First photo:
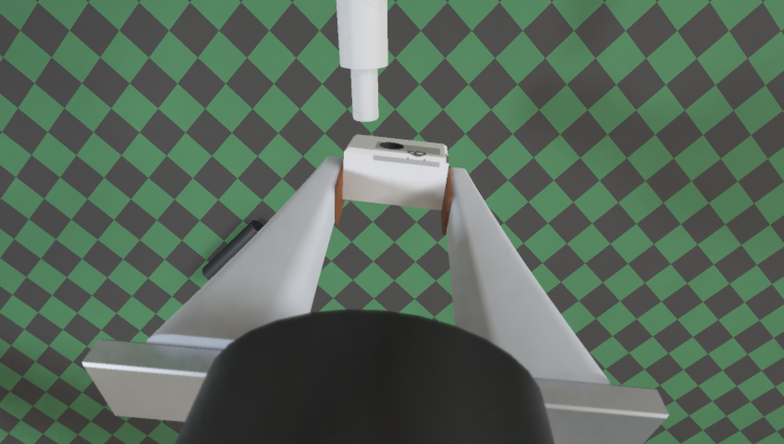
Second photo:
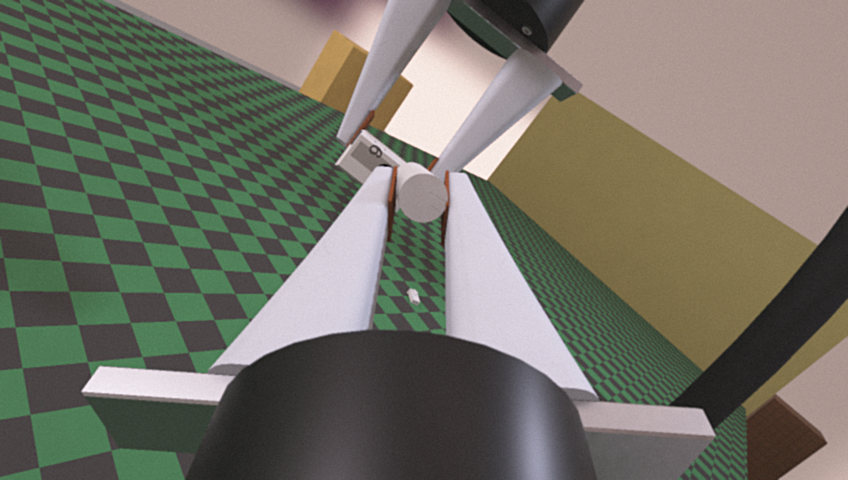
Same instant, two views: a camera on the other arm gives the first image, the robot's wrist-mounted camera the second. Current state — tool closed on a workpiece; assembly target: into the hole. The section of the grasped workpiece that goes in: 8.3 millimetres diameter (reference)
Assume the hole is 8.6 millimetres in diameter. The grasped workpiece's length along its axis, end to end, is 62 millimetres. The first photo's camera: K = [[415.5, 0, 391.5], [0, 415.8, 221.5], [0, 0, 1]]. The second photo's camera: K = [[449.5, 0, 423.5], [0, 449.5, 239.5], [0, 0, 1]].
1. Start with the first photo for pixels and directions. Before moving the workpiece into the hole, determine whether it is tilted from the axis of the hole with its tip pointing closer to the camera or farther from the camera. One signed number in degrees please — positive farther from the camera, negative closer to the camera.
3
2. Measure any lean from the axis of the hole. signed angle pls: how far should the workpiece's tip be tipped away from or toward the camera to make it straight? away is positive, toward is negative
-3°
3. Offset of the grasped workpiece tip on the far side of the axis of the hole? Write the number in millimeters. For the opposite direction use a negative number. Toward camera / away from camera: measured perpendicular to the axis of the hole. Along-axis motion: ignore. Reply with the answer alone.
-5.4
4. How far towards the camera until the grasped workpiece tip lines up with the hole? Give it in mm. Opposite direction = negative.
-5.4
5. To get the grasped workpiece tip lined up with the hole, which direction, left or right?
Right
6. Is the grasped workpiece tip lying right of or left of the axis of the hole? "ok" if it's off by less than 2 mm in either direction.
Left
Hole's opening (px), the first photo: [391, 145]
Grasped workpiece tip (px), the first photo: [365, 118]
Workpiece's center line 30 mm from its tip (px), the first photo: [362, 15]
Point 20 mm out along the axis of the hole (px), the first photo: [397, 86]
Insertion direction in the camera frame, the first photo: [-0.09, 0.89, 0.45]
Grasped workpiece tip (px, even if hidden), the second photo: [407, 177]
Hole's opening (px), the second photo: [384, 173]
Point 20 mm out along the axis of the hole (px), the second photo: [380, 177]
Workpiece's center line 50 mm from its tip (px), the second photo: [419, 192]
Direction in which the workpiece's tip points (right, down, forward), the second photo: [-0.11, -0.23, 0.97]
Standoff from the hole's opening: 10.0 mm
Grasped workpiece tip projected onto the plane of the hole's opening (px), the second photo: [408, 174]
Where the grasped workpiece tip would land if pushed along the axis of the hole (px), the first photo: [363, 147]
